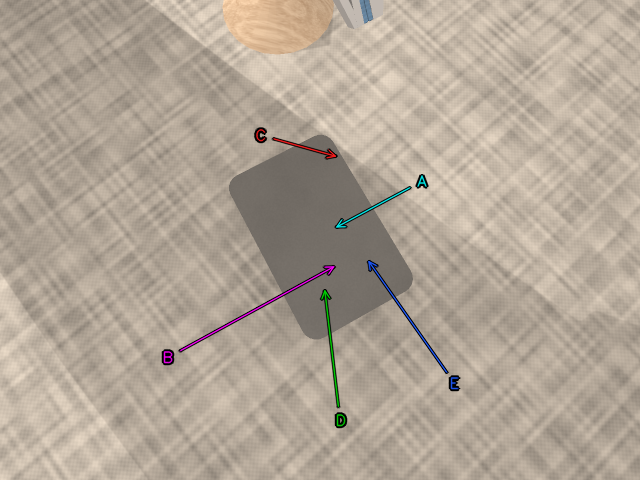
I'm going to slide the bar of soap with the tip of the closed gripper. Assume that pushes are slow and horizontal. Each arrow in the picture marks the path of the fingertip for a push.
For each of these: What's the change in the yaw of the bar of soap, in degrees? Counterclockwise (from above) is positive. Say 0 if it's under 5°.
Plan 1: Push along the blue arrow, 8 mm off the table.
6
